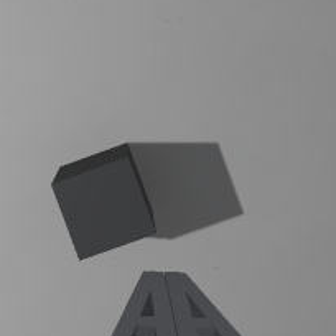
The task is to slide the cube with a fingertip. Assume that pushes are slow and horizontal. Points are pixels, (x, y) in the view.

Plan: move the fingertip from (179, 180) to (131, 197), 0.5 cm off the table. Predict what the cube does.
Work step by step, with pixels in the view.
In the view, it goes mostly left.
The center of mass is at (104, 197). Projected to the push's height, it's at (105, 190).
The push's line passes below the center of mass.
Pushing left, below the center of mass, turns it clockwise.
Answer: It slides, and turns clockwise by about 20° (seen from above).
